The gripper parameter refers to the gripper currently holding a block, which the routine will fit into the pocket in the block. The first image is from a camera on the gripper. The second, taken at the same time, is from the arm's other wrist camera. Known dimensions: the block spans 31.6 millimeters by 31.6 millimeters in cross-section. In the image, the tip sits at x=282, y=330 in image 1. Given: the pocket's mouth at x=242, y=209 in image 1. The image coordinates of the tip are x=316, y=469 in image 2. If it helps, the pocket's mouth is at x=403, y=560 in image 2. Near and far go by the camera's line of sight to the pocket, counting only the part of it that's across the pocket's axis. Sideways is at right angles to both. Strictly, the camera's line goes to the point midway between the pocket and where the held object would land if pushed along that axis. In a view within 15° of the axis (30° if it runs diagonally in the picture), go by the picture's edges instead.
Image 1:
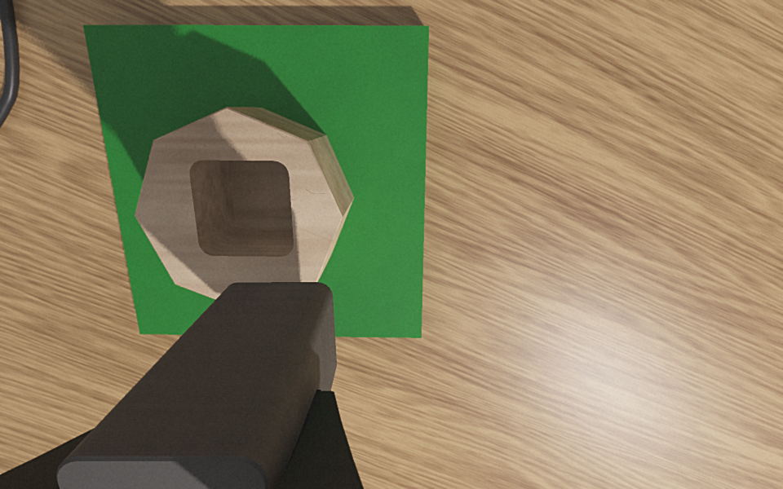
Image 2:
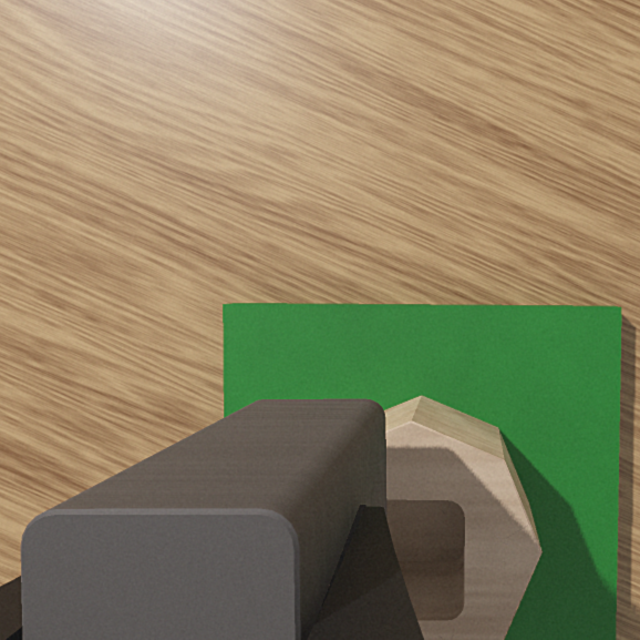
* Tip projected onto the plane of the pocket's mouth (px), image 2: x=338, y=441
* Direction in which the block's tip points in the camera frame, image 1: [0.01, -0.30, 0.95]
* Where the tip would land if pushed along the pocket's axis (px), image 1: x=300, y=298
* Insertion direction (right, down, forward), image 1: [0.02, -0.29, 0.96]
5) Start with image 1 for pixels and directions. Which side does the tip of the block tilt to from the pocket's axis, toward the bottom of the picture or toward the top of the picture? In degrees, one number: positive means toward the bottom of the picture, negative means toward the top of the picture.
-1
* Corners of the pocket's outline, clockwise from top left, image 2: x=342, y=499, x=465, y=500, x=464, y=620, x=342, y=619
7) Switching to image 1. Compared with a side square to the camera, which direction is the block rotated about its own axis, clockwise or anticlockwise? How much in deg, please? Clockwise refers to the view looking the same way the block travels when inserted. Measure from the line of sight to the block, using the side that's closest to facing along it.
29° anticlockwise
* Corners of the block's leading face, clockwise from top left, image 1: x=225, y=283, x=330, y=282, x=336, y=374, x=237, y=374
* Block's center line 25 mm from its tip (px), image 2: x=279, y=511
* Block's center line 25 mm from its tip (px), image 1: x=256, y=380
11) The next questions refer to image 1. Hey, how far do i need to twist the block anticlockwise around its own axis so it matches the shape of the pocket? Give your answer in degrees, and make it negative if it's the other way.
-1
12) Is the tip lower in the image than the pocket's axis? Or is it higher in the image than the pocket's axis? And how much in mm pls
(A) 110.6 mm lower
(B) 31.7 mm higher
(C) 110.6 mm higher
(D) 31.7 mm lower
D
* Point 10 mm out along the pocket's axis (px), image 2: x=399, y=579
